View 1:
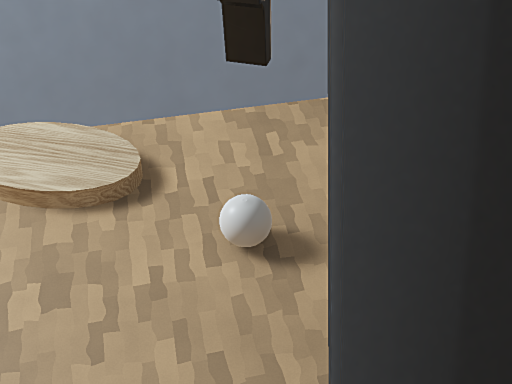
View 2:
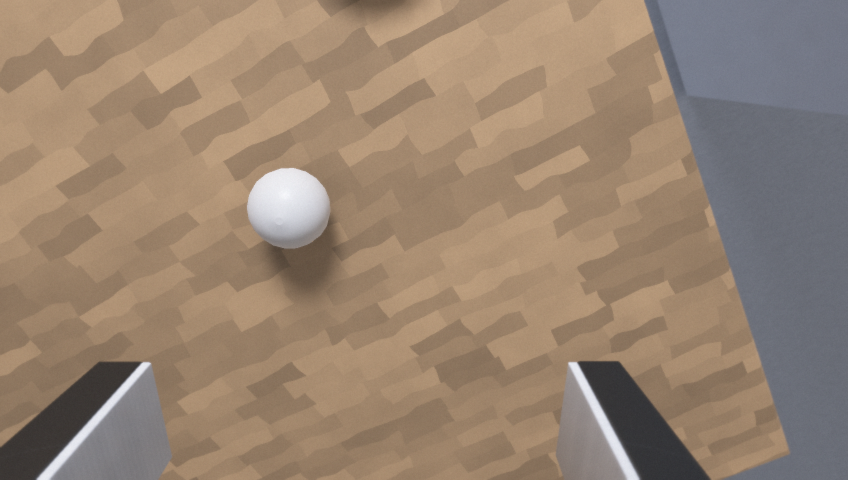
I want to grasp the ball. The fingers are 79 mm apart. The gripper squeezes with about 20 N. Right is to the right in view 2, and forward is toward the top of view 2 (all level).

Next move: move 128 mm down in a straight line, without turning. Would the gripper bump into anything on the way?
Yes.
